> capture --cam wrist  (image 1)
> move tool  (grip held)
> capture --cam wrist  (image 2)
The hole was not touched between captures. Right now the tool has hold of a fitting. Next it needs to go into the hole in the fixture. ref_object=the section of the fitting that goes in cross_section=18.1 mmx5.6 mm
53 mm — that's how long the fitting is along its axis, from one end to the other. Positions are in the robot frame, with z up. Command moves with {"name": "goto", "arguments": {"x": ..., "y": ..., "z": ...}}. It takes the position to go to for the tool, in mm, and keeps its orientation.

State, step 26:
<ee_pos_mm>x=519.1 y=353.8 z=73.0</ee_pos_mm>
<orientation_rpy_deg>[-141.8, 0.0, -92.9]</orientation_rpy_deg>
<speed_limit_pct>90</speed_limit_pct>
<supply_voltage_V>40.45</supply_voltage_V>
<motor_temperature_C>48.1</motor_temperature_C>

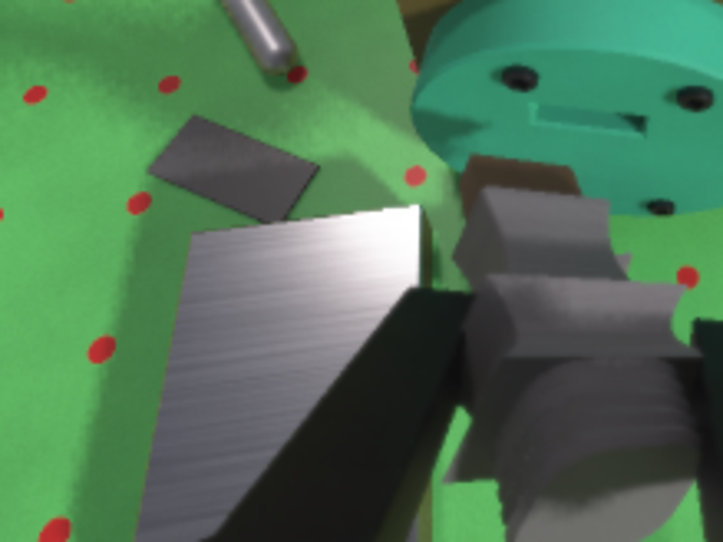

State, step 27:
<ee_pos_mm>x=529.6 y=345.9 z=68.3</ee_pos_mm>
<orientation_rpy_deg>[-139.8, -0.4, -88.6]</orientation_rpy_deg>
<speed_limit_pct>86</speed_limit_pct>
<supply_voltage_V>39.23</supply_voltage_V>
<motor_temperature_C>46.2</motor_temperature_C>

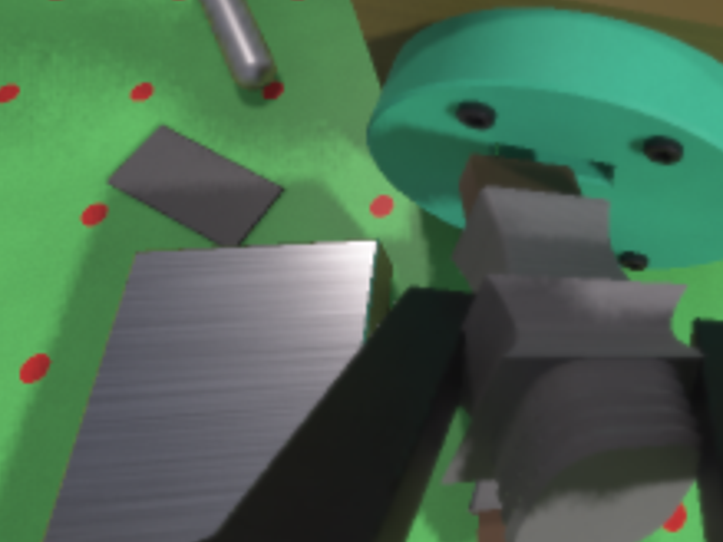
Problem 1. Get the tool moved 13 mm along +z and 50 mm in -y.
{"name": "goto", "arguments": {"x": 529.6, "y": 295.9, "z": 81.3}}
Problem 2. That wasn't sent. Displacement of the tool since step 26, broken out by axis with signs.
x=10.5 y=-7.9 z=-4.7
